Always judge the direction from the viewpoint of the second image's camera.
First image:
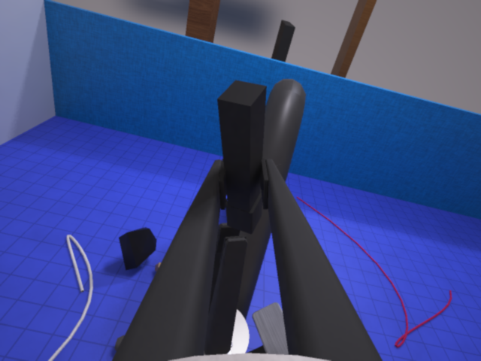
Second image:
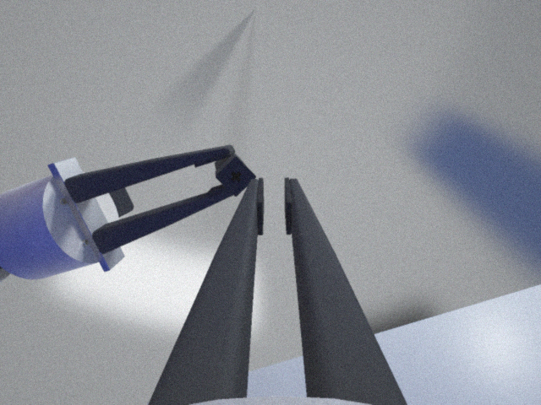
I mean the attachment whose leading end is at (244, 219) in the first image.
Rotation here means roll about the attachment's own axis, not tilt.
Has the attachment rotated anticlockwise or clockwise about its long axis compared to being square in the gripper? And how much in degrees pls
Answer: Anticlockwise, 24°

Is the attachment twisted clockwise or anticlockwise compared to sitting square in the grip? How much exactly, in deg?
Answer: Anticlockwise, 24°
